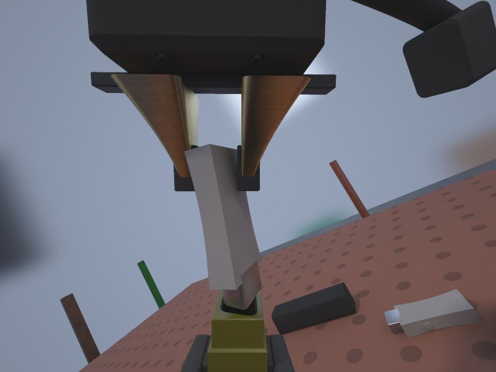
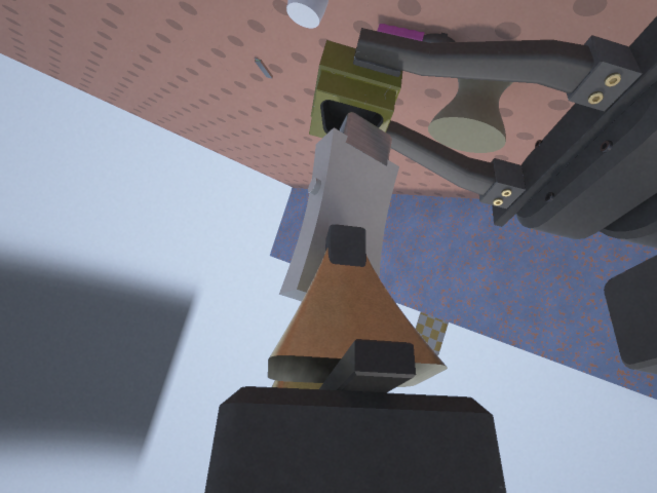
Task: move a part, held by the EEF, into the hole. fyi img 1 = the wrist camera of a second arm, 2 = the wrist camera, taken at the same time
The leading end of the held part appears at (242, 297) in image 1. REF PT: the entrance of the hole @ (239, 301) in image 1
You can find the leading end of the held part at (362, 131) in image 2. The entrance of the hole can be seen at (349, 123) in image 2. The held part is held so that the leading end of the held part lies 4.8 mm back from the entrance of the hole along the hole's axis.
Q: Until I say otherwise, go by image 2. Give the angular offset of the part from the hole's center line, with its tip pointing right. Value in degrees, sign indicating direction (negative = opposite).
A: 1

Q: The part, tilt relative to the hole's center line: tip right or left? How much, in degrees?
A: 1° right

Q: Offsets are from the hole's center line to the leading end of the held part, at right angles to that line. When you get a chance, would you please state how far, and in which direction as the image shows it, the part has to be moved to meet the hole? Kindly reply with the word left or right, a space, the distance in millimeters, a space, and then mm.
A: left 6.1 mm

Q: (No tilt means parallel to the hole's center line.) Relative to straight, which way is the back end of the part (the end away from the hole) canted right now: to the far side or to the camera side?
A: Far side

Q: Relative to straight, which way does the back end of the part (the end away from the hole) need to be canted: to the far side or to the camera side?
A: Camera side

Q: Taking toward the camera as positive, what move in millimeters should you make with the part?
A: -1.4 mm

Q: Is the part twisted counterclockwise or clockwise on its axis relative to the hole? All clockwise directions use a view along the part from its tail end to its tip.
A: Clockwise

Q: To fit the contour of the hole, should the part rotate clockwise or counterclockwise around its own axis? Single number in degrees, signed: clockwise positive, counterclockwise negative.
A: -23
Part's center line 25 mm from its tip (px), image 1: (233, 245)
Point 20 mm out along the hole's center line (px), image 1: (239, 261)
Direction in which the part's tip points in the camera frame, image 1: [0.18, 0.98, -0.01]
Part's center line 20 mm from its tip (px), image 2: (354, 174)
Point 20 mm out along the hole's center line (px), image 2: (342, 158)
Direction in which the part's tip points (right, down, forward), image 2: [0.18, -0.92, 0.35]
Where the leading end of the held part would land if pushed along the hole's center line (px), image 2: (364, 123)
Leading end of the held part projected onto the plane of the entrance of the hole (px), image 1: (242, 307)

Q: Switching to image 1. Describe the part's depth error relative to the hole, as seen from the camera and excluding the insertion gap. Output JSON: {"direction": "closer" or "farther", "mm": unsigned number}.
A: {"direction": "closer", "mm": 6.0}

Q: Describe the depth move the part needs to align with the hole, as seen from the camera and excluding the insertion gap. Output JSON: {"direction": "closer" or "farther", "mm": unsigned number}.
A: {"direction": "farther", "mm": 6.0}
